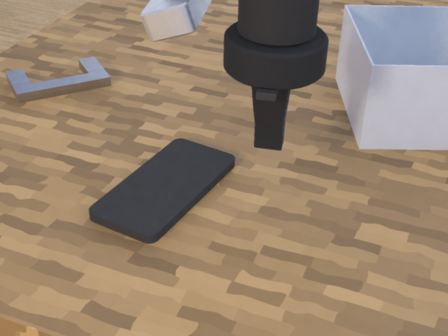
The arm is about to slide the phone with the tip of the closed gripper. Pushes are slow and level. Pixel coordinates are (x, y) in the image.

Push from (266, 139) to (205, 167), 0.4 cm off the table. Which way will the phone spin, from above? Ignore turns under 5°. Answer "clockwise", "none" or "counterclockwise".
none
